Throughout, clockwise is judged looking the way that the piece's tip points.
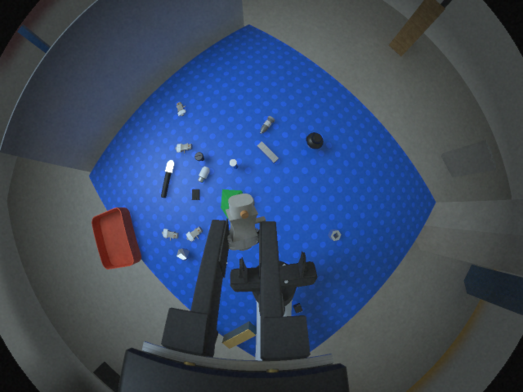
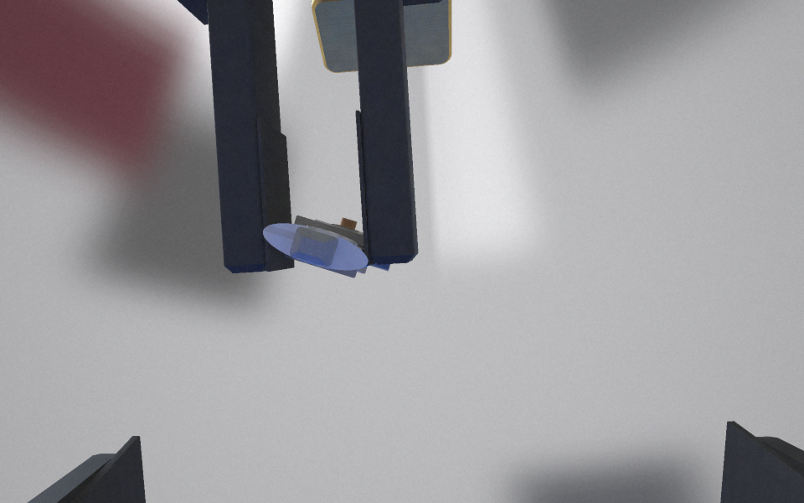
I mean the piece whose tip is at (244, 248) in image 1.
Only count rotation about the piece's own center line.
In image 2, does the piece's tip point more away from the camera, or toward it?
toward
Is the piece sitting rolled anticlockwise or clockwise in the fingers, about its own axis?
anticlockwise
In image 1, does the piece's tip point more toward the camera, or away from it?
away
